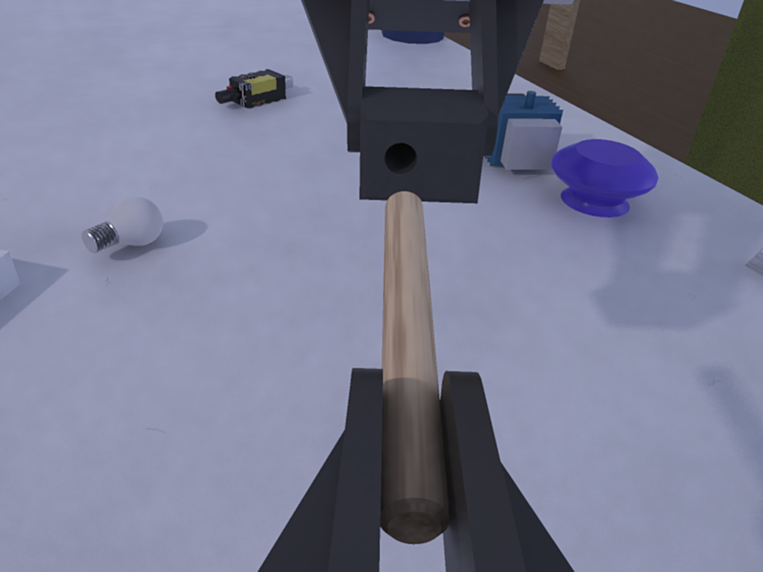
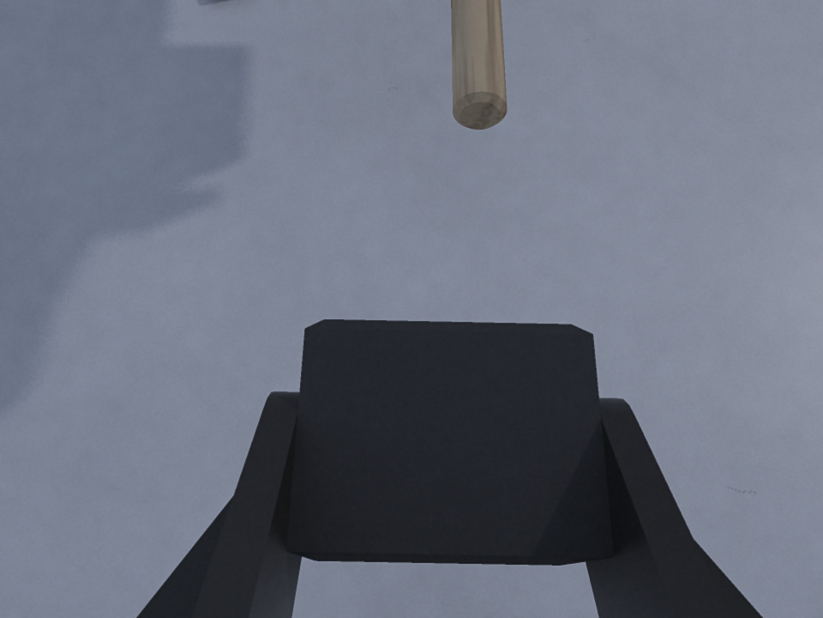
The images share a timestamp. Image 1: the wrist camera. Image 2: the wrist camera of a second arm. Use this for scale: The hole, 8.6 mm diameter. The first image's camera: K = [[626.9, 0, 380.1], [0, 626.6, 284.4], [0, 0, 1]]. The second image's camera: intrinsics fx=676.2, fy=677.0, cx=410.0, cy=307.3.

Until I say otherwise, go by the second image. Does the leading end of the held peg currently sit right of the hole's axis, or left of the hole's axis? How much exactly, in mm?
0 mm

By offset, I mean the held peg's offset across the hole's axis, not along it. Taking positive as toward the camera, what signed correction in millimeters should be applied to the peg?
-2 mm

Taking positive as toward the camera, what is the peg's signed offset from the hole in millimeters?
+2 mm

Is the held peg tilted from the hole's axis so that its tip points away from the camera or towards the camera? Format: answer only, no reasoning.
towards

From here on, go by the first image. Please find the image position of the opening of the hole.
(400, 158)

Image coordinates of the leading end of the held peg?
(404, 206)

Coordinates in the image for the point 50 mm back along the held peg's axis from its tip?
(409, 365)

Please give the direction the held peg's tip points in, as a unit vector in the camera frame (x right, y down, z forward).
[0.02, -0.57, 0.82]

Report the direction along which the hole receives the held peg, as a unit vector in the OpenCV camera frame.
[0.02, -0.53, 0.85]

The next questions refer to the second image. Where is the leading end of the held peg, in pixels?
(480, 116)

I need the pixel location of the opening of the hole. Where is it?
(485, 350)

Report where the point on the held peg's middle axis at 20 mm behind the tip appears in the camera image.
(476, 17)

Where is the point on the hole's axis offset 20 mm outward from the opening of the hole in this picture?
(481, 216)

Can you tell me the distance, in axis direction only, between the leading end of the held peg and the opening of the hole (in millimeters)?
35 mm

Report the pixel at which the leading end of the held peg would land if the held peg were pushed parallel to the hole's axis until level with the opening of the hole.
(486, 343)

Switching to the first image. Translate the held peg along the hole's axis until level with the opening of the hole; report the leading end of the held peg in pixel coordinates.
(401, 149)
